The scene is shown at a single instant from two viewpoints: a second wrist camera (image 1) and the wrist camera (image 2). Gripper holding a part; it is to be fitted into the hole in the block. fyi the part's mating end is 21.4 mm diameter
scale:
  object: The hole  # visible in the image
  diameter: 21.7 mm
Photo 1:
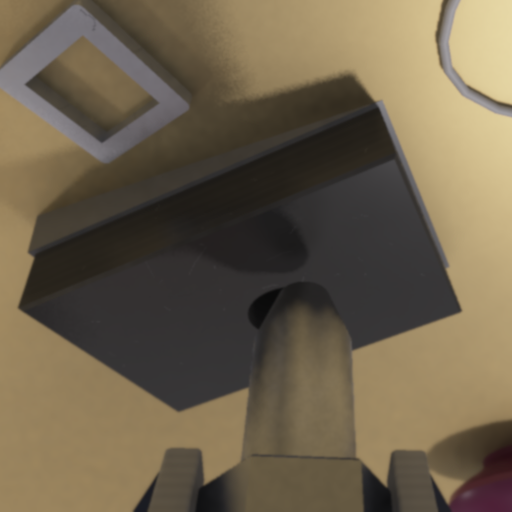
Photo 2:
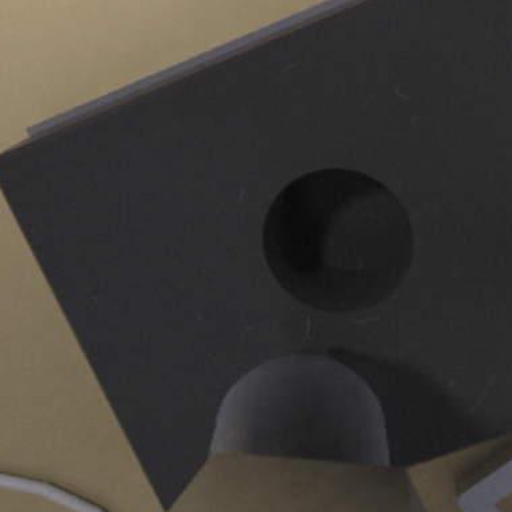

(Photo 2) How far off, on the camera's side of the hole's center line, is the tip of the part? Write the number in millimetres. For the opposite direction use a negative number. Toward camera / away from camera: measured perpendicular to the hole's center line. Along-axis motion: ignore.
-18

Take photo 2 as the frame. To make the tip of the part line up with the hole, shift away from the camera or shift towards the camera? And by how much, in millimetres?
18 mm towards

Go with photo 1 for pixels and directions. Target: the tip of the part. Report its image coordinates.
(304, 297)

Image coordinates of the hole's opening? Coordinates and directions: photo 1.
(288, 311)

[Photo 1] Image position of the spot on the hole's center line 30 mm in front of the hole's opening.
(299, 417)

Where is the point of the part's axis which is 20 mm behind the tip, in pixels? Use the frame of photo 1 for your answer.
(302, 373)

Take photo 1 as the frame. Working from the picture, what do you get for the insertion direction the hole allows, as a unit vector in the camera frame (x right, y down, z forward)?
[-0.15, -0.69, 0.70]

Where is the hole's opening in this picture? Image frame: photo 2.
(337, 241)

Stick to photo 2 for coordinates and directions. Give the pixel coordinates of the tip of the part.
(302, 385)

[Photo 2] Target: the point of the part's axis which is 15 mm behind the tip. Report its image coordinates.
(300, 444)

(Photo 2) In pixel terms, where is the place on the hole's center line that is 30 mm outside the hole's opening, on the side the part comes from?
(305, 330)

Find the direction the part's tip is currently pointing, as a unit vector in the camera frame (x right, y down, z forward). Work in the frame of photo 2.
[-0.05, -0.22, 0.97]

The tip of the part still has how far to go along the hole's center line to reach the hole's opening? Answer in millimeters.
9 mm

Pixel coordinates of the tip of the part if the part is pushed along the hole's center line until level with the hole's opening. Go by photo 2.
(312, 356)

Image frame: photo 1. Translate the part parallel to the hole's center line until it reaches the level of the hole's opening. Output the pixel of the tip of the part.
(300, 267)

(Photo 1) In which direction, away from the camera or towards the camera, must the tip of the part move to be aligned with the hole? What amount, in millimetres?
18 mm away

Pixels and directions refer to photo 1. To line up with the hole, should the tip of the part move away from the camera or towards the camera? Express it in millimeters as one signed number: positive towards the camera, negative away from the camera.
-18
